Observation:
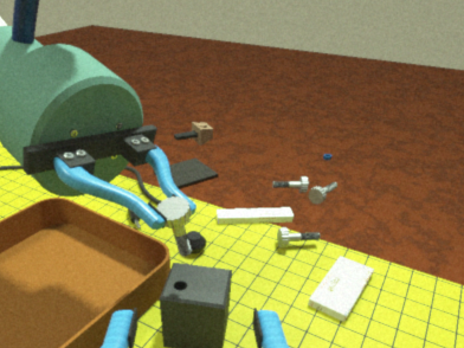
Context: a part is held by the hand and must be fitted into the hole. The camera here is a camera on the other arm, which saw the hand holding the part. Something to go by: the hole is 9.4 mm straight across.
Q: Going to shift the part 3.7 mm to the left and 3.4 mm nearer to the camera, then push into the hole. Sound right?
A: Not yet. Swing the part's top 10 deg to the right and 11 deg further from the camera, pivoting on its leading end. Then make that move, and guide it straight in.
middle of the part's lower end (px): (185, 251)
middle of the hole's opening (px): (180, 285)
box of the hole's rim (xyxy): [173, 280, 187, 290]
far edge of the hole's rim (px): (180, 280)
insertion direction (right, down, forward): [0.00, 0.77, 0.64]
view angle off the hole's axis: 46 deg
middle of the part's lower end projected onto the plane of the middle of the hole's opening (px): (185, 281)
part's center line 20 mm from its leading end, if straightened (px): (184, 225)
